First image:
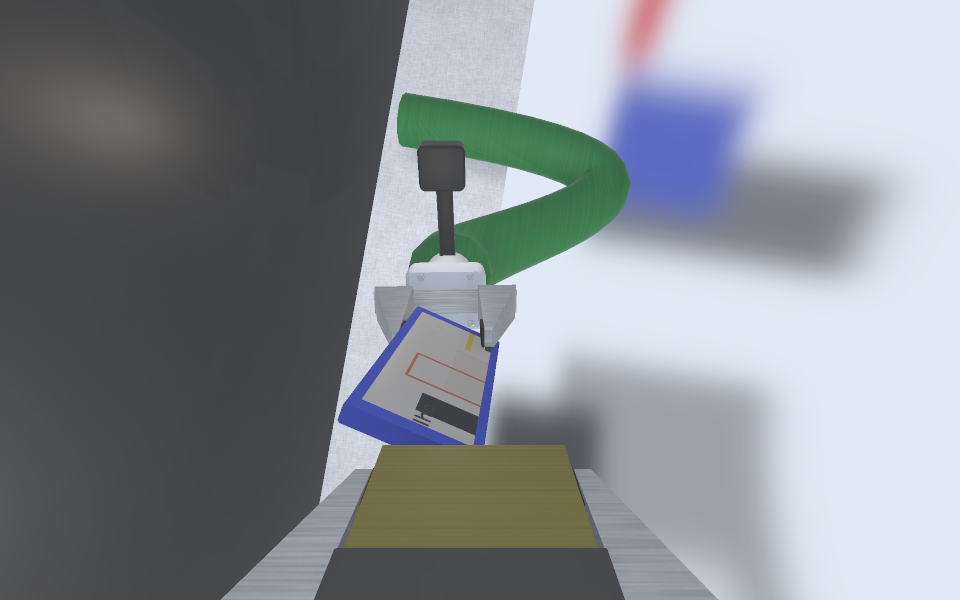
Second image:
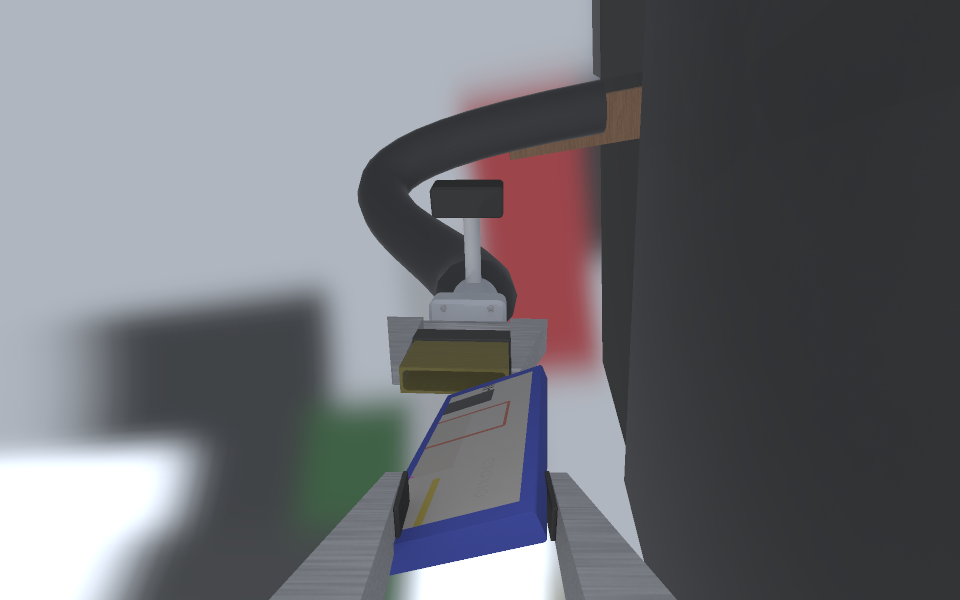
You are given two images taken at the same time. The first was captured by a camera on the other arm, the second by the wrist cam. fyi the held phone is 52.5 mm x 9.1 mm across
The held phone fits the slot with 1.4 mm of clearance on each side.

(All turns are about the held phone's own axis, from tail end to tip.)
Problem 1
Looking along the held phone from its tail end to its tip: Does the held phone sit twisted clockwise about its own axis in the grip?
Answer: No

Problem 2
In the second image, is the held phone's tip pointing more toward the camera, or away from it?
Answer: Away
